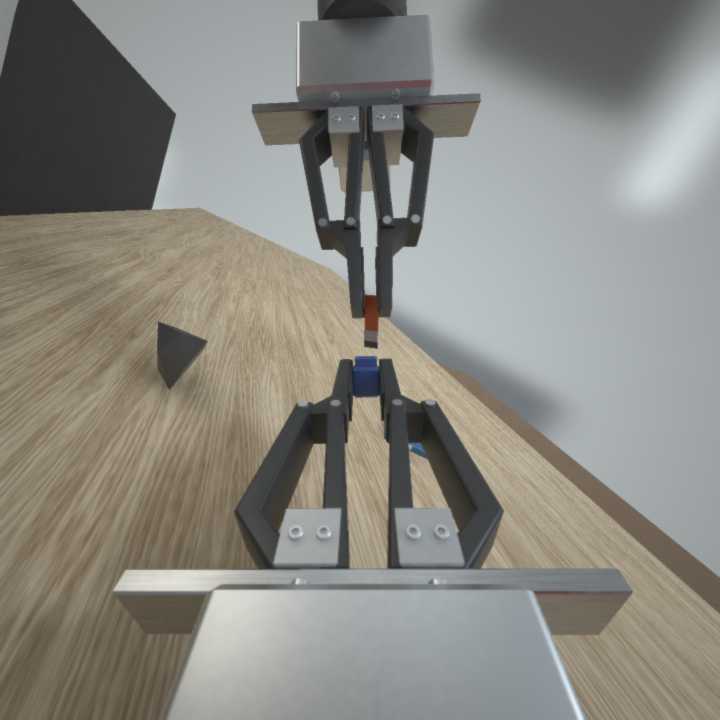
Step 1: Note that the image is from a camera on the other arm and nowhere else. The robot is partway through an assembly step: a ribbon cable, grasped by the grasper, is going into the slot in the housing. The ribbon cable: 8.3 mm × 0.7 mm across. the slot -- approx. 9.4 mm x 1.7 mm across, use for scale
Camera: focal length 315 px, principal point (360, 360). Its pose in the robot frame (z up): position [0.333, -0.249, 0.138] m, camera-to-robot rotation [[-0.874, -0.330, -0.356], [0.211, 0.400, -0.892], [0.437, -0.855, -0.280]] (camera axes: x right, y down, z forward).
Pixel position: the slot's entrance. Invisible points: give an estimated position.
(365, 357)

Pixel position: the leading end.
(370, 347)

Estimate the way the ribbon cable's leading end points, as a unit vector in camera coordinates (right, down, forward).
[-0.02, 0.95, 0.31]

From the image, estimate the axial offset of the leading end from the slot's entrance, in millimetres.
5.1 mm

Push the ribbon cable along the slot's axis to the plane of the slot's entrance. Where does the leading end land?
(370, 356)

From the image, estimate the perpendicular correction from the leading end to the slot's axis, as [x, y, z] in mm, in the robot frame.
[2.9, 0.8, -1.3]

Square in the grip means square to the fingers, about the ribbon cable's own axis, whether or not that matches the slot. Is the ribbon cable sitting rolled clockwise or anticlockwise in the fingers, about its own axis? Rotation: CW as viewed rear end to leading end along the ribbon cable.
clockwise

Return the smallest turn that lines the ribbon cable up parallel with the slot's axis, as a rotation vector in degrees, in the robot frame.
[1, 2, 0]

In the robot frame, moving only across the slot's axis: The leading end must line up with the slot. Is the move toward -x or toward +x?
+x

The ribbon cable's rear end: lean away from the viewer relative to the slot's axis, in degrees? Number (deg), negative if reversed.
0

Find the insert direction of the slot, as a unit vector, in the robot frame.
[-0.44, 0.11, -0.89]

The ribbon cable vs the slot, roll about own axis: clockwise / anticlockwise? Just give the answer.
clockwise
